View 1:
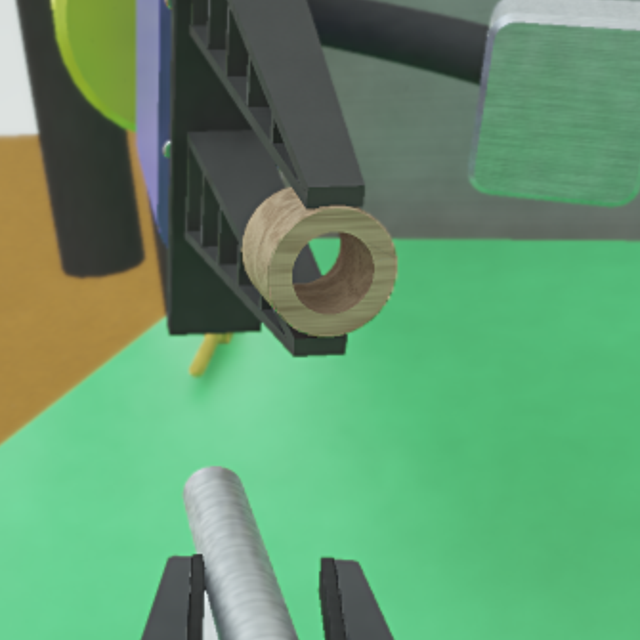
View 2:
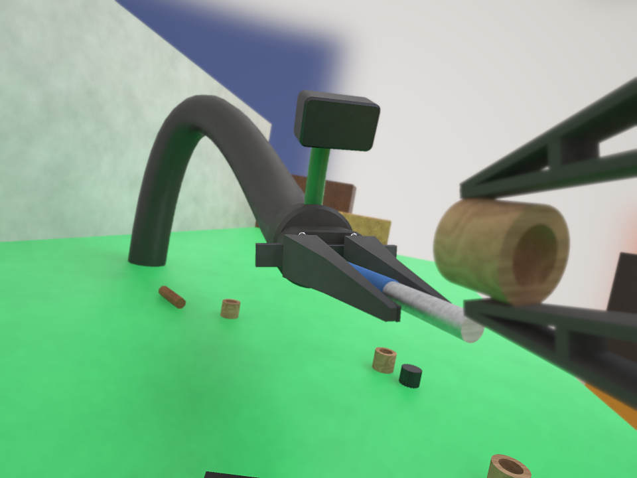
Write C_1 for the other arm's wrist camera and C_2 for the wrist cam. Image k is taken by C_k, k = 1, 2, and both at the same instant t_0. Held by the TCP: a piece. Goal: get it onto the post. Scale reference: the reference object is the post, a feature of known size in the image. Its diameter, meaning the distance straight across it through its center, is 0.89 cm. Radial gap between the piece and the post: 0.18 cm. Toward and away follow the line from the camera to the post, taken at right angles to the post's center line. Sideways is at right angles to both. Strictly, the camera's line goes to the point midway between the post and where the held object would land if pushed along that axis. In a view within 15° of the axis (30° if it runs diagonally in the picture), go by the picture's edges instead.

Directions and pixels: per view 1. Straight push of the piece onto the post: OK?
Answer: Not yet. Swing the piece's back end 3 degrees right, pivoting on its leading end. Shift the piece 0.030 m left and 0.016 m to the far side. Then slide it straight on.
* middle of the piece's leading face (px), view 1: (333, 273)
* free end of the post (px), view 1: (213, 493)
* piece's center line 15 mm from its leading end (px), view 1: (305, 249)
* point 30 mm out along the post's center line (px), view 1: (186, 407)
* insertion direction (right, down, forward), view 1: [0.12, 0.40, -0.91]
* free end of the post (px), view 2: (473, 328)
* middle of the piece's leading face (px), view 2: (466, 241)
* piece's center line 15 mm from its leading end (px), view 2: (525, 254)
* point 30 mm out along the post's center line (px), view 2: (575, 373)
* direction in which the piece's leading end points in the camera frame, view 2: [-0.43, -0.17, 0.89]
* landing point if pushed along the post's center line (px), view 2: (424, 234)
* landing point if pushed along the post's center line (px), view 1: (360, 307)
